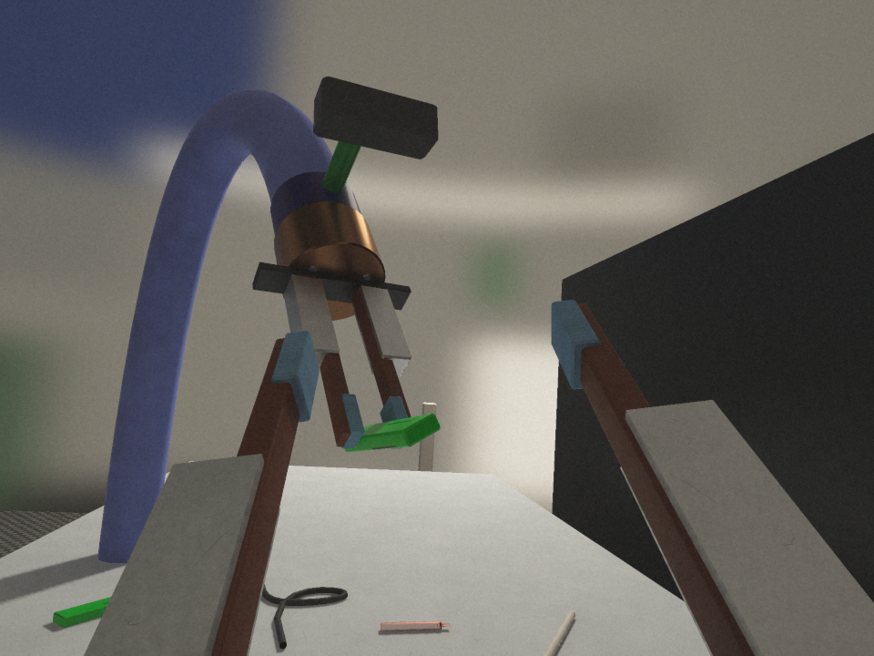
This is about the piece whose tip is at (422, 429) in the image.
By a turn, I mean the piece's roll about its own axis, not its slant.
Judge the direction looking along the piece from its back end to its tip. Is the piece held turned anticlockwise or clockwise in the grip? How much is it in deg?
26.5 degrees clockwise

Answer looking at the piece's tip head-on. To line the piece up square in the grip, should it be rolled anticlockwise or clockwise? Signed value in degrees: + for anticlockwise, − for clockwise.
-26.5

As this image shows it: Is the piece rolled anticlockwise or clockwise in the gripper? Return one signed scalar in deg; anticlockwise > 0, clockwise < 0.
+26.5

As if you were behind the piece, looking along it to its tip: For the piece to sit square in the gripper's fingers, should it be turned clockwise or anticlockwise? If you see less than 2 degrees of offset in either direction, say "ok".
anticlockwise
